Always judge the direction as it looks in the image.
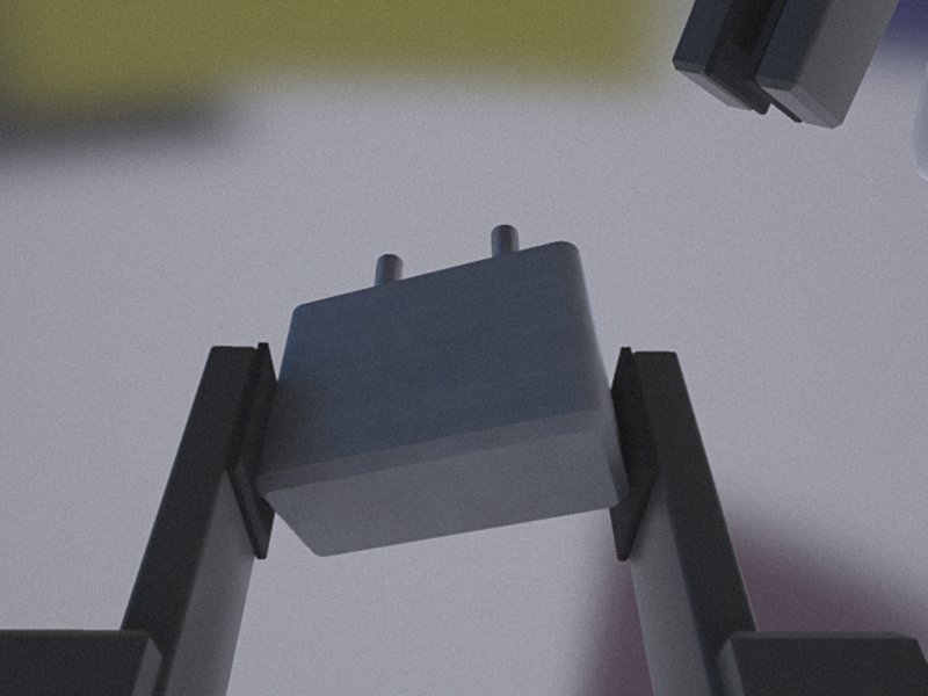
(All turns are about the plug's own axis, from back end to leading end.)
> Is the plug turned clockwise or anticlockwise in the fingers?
anticlockwise

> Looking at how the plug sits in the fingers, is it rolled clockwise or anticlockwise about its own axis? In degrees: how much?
19 degrees anticlockwise
